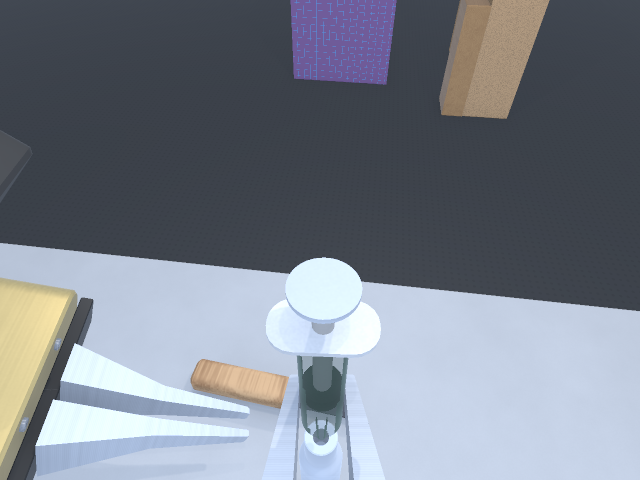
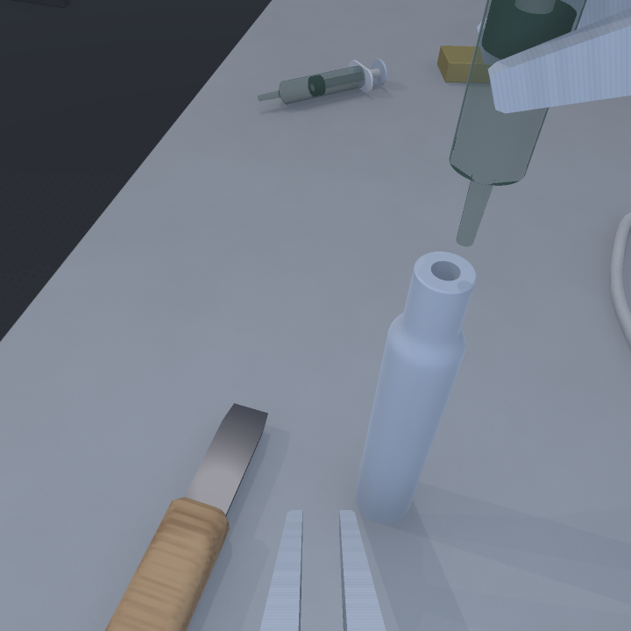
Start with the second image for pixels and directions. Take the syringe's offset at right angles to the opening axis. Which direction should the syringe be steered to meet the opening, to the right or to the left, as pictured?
It should be steered to the left.
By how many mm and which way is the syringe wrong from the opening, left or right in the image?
2.0 mm right
